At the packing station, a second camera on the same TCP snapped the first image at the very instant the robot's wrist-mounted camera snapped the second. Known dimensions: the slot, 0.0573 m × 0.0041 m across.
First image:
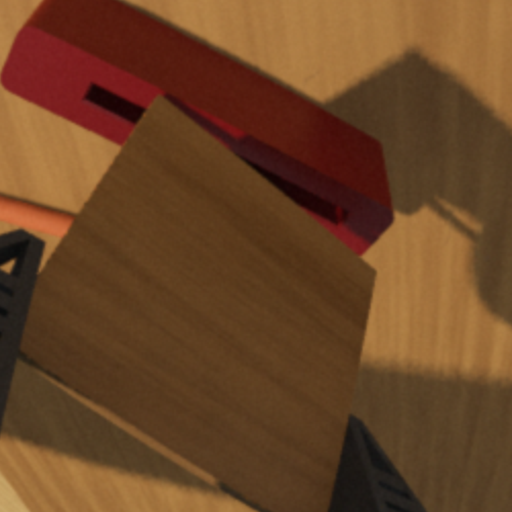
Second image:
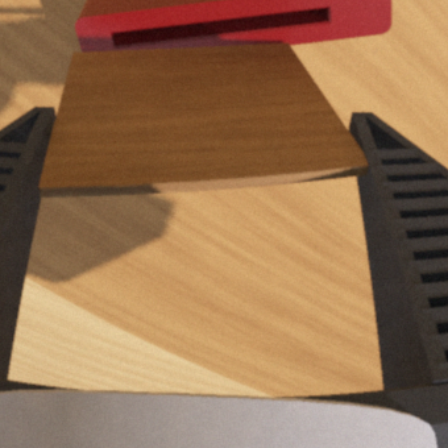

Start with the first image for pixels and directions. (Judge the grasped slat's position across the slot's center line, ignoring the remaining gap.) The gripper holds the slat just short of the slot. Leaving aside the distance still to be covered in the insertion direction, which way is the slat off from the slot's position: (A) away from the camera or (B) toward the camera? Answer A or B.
A

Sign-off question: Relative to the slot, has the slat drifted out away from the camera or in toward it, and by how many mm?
Out away from the camera, 2.0 mm

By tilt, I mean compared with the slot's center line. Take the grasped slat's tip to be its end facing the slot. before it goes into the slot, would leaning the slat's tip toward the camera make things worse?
yes

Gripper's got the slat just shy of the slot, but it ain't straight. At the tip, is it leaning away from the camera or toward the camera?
Toward

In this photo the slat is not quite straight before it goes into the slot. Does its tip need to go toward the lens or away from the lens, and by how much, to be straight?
Away from the lens, 3°

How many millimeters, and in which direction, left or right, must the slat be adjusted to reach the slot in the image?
9.9 mm, left

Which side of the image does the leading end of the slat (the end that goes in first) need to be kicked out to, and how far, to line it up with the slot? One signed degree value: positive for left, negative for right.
11°

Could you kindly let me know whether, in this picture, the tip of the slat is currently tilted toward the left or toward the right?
The tip is tilted toward the right.

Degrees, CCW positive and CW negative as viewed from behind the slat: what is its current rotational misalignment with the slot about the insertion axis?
-8°

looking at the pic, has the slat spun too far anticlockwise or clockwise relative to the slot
clockwise

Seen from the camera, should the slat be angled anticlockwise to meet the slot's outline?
Yes
